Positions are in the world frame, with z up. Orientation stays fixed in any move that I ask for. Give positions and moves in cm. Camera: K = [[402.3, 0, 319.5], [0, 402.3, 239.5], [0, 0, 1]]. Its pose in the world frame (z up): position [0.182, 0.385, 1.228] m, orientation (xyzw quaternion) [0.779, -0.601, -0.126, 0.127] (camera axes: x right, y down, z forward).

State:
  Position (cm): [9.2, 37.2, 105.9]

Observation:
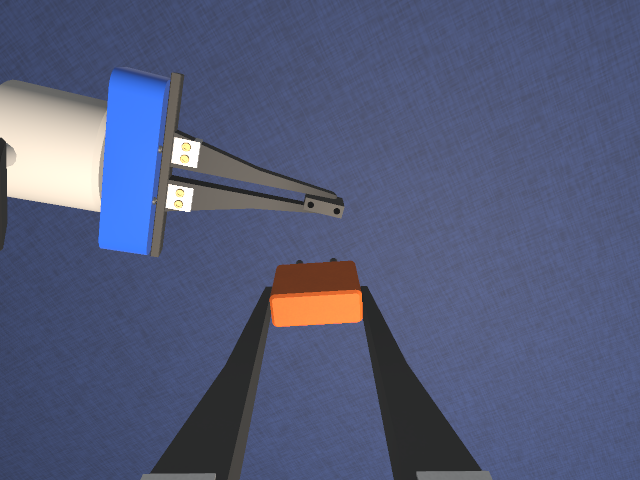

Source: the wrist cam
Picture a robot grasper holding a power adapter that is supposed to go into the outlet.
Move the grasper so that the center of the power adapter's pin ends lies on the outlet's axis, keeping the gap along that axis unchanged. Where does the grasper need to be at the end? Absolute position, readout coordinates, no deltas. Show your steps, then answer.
Now at [9.2, 37.2, 105.9]
Move by [1.3, -0.2, 0.0]
x: 9.2 + 1.3 = 10.5
y: 37.2 - 0.2 = 37.0
z: 105.9 + 0.0 = 105.9
Final answer: [10.5, 37.0, 105.9]
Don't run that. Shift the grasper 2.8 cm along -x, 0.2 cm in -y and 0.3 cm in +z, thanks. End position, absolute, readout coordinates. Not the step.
[6.4, 37.0, 106.2]
